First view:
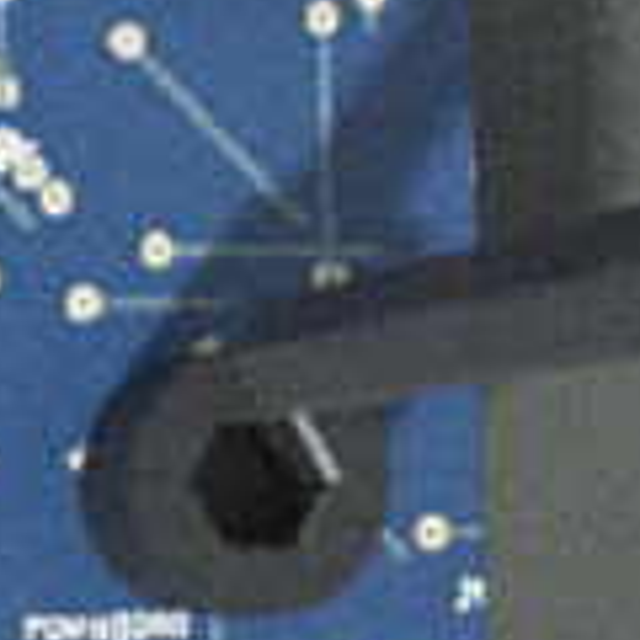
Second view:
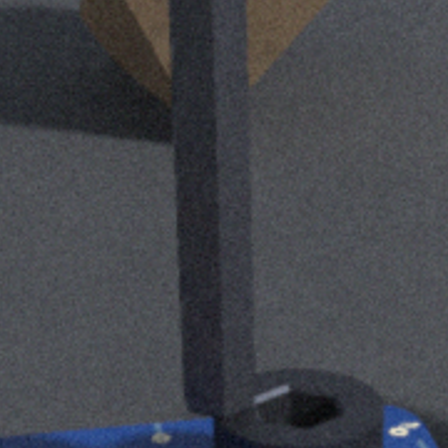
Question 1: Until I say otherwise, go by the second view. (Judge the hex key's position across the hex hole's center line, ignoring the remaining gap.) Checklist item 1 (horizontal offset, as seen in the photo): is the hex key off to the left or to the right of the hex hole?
Left
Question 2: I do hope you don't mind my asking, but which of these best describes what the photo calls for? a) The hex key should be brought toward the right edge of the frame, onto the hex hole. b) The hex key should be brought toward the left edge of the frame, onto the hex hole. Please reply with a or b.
a
